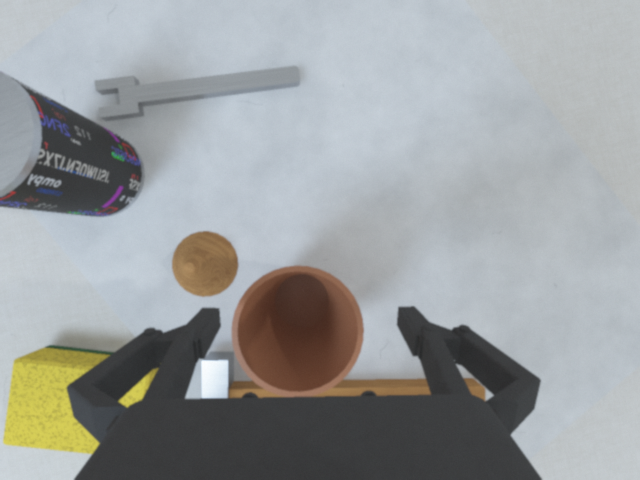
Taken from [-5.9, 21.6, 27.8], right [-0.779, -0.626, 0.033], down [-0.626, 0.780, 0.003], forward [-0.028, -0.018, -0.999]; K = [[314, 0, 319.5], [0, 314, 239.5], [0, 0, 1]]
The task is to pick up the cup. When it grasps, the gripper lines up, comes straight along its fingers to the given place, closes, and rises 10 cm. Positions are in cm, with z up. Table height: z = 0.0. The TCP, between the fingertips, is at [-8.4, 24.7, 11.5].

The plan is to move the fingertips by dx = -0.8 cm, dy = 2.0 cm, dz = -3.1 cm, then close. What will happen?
It's held firmly, and lifts cleanly.

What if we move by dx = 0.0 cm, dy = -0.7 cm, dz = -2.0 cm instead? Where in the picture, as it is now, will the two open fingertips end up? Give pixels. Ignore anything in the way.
[237, 299] and [394, 298]

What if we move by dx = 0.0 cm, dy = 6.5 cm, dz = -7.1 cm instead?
[192, 362] and [316, 360]

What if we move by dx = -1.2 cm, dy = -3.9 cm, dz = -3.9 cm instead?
[291, 265] and [432, 265]

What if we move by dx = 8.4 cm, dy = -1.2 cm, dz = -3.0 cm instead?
[137, 202] and [290, 203]
